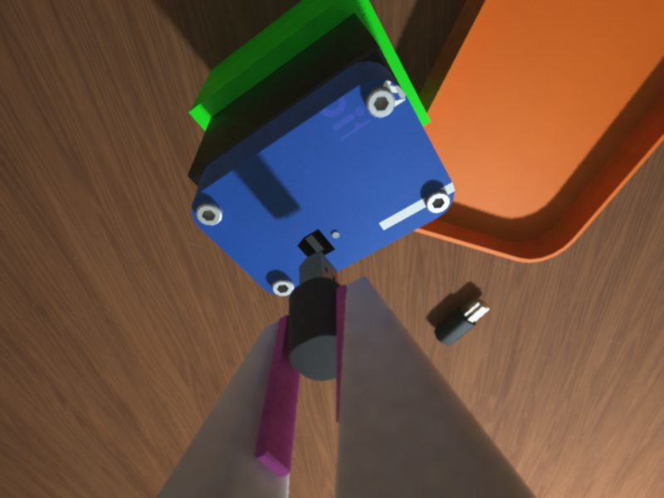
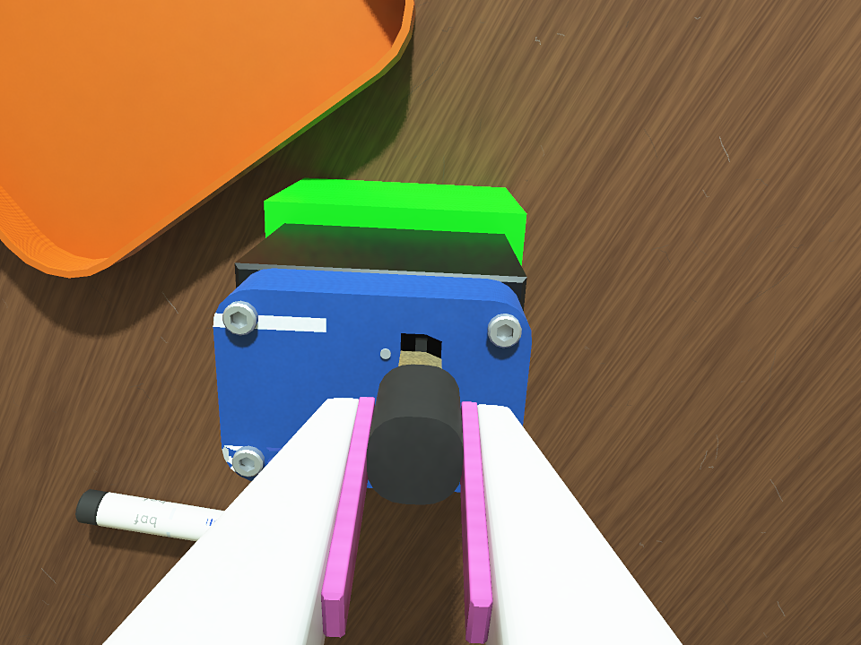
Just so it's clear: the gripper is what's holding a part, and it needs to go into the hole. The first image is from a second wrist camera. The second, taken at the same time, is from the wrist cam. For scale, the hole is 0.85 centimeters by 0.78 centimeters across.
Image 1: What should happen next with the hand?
It's lined up and straight, so push it straight in.
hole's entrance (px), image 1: (315, 246)
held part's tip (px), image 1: (316, 266)
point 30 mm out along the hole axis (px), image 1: (322, 328)
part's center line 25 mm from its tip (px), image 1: (323, 341)
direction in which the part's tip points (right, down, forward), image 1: [-0.08, -0.60, 0.80]
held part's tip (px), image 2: (420, 372)
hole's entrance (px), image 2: (420, 355)
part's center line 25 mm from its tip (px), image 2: (415, 443)
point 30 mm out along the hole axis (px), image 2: (415, 432)
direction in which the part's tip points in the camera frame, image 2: [0.01, -0.33, 0.94]
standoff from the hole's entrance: 8.4 mm
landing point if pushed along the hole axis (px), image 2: (421, 354)
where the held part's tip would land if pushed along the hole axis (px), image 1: (315, 246)
